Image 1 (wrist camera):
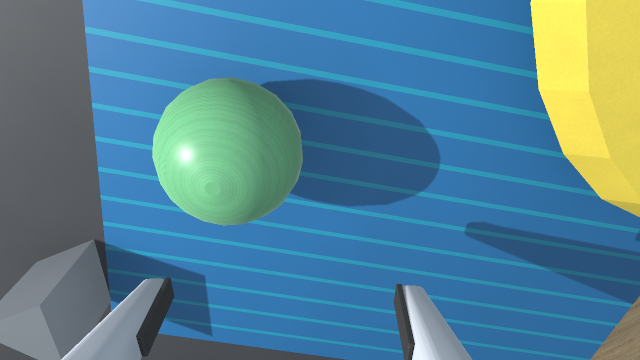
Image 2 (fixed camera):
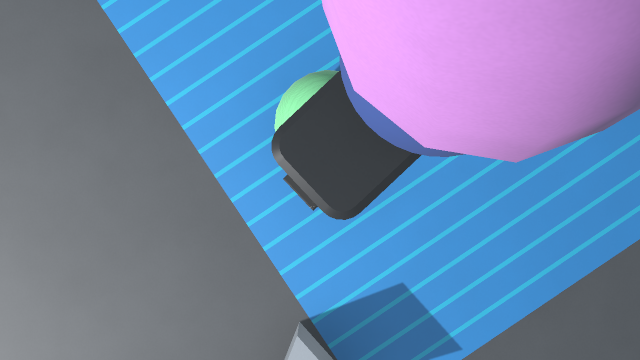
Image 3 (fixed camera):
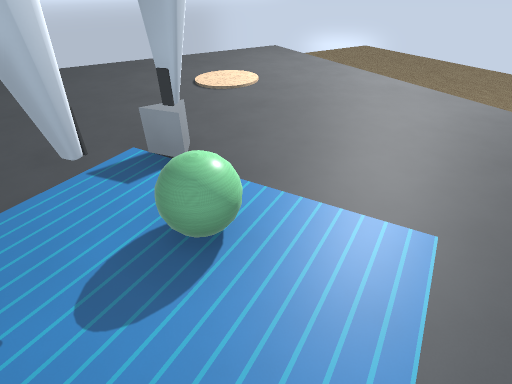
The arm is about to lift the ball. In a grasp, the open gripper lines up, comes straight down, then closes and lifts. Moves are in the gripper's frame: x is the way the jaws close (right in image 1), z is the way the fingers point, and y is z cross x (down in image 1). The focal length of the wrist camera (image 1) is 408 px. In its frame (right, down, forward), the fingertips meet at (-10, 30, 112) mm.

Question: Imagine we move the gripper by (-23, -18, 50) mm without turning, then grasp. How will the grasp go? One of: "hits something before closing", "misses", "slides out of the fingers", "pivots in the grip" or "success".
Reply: success

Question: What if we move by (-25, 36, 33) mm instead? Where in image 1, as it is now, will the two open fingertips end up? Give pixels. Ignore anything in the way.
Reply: (151, 294) and (308, 298)

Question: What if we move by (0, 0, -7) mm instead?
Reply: (164, 305) and (398, 311)

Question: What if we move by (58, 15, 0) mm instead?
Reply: (378, 331) and (588, 336)

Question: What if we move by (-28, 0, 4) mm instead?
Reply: (79, 273) and (293, 279)

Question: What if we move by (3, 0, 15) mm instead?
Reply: (200, 251) and (398, 256)

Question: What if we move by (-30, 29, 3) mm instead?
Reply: (95, 345) and (287, 351)
